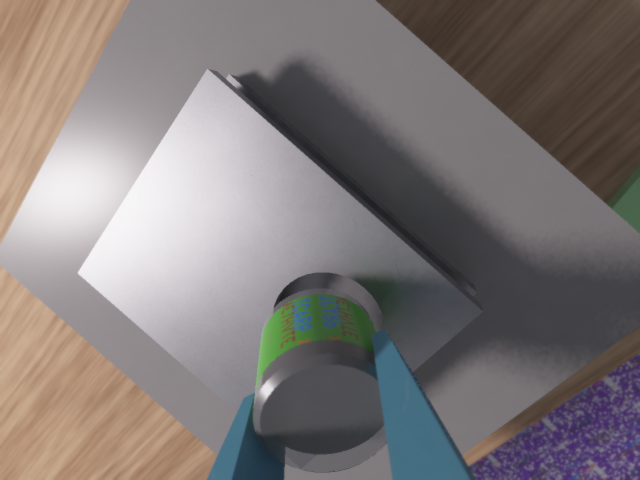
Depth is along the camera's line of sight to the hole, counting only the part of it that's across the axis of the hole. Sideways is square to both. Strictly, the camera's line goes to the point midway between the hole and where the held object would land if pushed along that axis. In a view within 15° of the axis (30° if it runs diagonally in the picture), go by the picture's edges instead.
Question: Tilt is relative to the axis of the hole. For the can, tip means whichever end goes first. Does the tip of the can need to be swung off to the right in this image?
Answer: Yes.
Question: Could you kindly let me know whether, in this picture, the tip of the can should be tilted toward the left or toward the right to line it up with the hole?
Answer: The tip should be tilted toward the right.
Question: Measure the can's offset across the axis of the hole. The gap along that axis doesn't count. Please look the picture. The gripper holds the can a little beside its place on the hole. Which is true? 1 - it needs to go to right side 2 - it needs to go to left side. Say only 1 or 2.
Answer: 1
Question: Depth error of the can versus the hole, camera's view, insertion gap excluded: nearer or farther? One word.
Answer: farther
